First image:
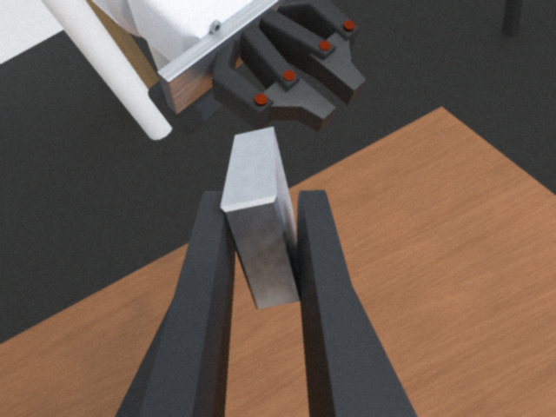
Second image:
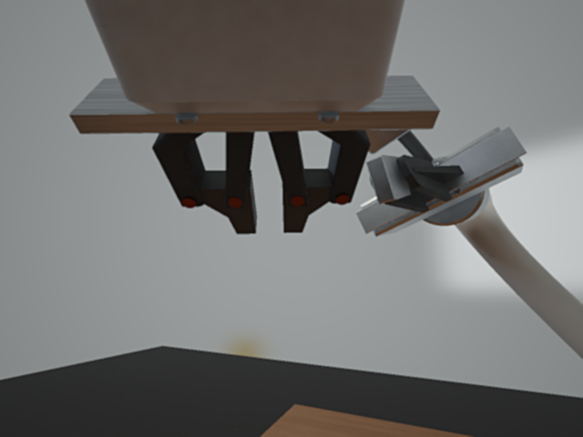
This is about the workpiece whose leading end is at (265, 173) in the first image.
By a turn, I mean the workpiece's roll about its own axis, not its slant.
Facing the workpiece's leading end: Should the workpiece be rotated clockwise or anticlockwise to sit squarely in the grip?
Anticlockwise
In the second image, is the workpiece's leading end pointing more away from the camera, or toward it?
Toward
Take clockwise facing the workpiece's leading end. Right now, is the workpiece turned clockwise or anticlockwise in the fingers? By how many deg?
Clockwise, 13 degrees
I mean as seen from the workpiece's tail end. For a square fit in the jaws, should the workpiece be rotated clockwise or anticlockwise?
Clockwise
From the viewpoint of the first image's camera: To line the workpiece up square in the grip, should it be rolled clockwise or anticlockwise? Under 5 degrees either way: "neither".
Clockwise
